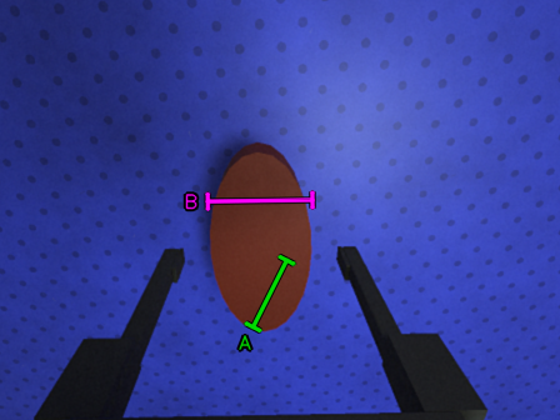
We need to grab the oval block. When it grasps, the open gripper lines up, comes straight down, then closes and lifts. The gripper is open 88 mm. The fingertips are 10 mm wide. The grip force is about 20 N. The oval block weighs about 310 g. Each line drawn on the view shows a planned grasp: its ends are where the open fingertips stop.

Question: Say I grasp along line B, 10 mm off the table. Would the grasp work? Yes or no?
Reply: Yes
